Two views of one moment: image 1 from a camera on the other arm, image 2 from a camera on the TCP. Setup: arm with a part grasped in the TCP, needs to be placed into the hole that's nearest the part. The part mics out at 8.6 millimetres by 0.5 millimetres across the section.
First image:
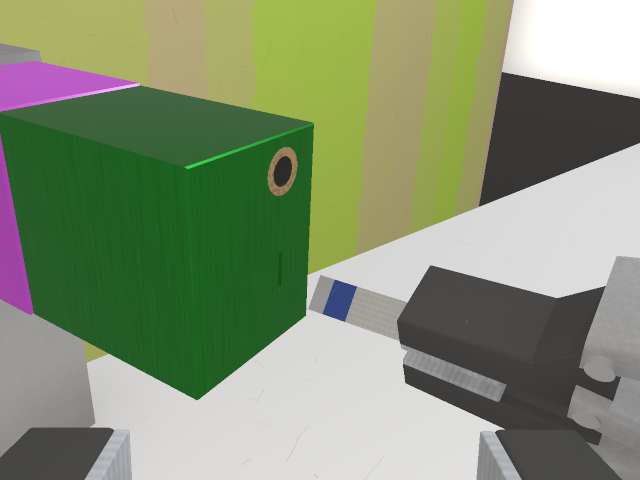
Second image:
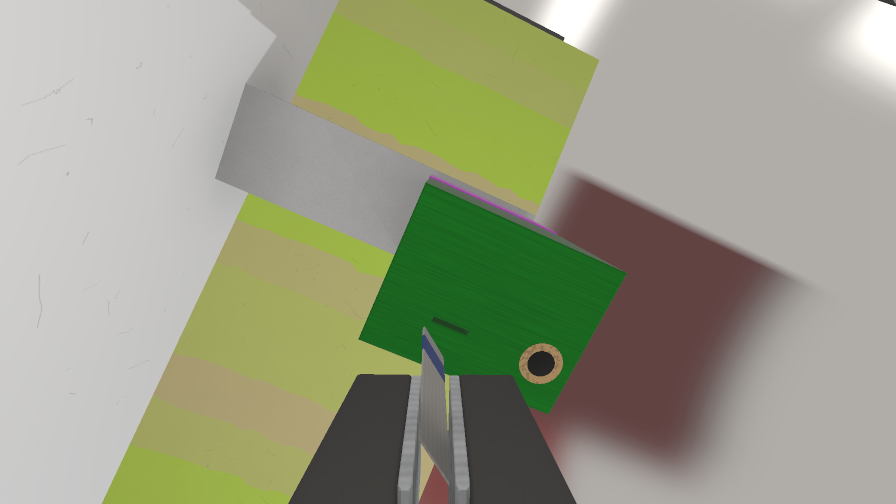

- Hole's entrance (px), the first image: (280, 270)
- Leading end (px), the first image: (314, 292)
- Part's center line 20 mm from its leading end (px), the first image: (390, 317)
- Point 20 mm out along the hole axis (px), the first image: (352, 296)
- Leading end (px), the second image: (433, 342)
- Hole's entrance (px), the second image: (450, 326)
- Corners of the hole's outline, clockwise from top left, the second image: (433, 317), (468, 331), (466, 335), (431, 321)
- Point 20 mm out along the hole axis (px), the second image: (453, 367)
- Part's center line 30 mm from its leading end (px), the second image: (434, 436)
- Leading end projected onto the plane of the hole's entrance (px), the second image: (433, 326)
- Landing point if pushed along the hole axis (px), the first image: (284, 281)
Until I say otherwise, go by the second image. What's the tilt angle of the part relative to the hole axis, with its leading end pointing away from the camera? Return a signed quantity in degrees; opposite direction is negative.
-1.5
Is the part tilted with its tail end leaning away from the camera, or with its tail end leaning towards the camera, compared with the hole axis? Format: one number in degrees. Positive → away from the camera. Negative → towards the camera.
1.5
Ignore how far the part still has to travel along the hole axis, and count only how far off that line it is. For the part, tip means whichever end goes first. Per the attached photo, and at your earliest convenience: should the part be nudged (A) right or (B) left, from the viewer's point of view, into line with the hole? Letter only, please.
A
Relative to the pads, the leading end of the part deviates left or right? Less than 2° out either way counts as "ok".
ok
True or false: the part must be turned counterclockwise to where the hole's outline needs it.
True
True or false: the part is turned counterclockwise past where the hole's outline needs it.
False
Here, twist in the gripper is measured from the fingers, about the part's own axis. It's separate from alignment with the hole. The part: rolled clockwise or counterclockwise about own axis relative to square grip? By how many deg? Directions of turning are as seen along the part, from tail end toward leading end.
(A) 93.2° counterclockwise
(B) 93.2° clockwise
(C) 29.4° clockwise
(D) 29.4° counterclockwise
D
